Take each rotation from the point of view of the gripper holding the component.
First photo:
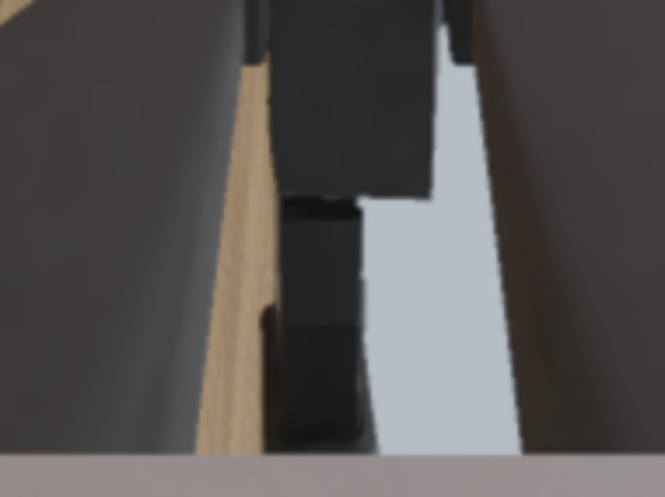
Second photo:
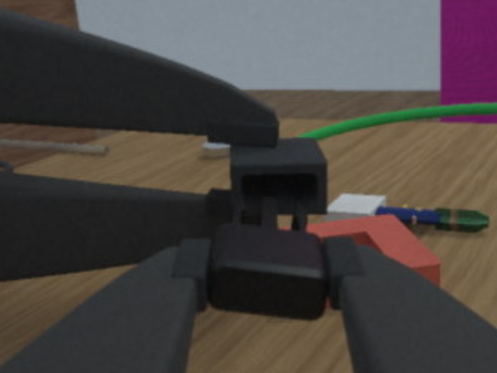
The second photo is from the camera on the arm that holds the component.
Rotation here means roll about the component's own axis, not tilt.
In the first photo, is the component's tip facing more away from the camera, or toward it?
toward

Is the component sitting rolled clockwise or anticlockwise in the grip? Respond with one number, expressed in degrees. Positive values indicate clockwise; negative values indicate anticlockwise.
+8

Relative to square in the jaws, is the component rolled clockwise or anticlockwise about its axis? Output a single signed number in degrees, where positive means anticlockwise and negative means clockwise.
-8
